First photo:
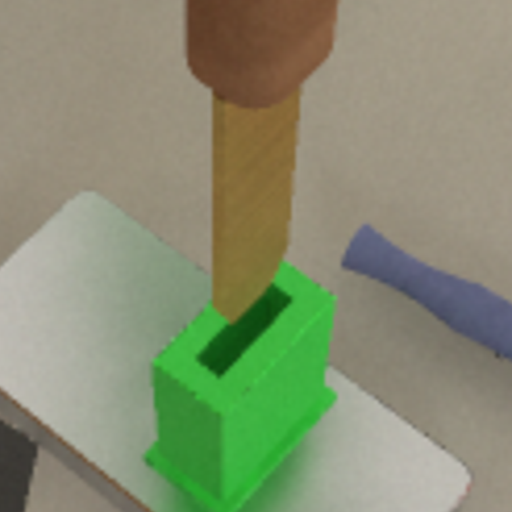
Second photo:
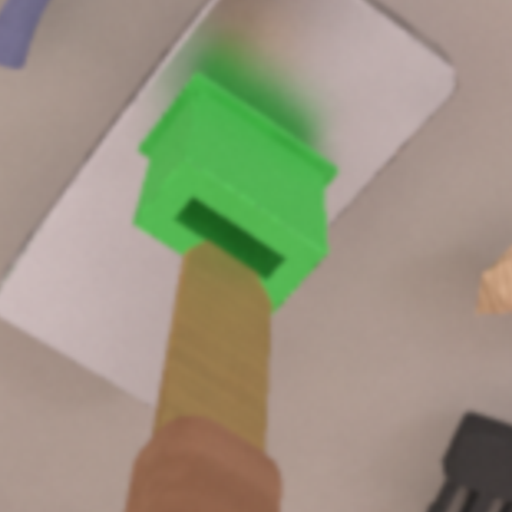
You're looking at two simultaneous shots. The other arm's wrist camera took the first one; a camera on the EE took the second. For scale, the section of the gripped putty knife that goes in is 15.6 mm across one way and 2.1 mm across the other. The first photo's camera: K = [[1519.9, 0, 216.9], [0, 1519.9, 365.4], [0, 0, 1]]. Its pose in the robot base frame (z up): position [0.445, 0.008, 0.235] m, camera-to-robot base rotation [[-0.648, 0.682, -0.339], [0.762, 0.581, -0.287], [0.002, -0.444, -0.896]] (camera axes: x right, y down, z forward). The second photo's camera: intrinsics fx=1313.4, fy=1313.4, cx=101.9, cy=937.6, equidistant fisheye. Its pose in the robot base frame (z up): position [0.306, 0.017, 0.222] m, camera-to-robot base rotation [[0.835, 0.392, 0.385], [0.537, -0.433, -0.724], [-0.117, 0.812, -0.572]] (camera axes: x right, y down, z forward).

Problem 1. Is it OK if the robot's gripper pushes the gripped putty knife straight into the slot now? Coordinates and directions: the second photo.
Yes. It's lined up and straight, so push it straight in.
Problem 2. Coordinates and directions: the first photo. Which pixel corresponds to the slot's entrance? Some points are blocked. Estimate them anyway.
(244, 328)
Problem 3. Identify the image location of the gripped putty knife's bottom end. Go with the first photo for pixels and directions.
(249, 302)
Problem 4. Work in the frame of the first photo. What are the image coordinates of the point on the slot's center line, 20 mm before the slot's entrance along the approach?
(247, 267)
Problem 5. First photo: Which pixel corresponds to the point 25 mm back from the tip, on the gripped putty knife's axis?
(253, 218)
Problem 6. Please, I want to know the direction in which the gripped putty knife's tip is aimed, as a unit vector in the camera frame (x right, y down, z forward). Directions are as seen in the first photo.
[0.00, 0.44, 0.90]
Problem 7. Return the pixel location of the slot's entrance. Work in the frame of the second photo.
(230, 238)
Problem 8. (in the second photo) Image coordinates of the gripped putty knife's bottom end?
(229, 259)
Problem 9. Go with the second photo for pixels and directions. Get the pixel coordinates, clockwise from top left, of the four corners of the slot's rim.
(192, 195), (286, 258), (266, 281), (173, 219)
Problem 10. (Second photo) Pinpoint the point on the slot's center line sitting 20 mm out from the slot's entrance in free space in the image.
(225, 289)
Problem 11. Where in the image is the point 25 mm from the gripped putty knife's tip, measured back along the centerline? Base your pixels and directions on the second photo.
(222, 329)
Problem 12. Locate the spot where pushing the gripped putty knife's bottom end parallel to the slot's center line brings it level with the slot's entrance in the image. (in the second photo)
(232, 235)
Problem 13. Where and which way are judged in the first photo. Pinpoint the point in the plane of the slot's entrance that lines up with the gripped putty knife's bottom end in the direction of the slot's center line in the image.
(248, 330)
